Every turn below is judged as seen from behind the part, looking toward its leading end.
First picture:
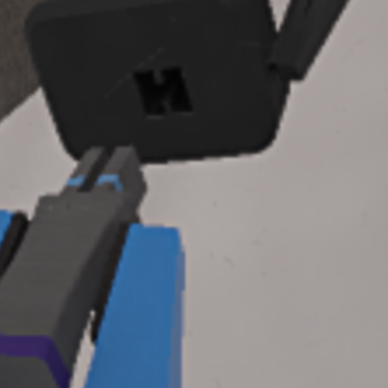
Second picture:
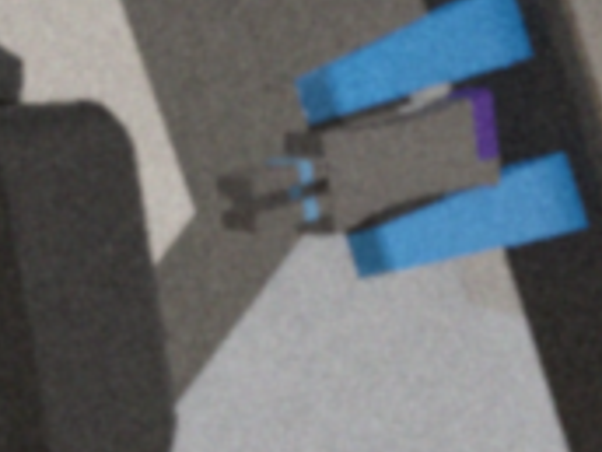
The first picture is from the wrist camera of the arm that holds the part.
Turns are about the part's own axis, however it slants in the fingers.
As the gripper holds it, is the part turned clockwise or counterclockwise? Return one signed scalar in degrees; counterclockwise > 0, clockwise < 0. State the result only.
12
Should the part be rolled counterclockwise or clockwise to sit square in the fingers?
clockwise
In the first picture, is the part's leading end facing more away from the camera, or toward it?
away
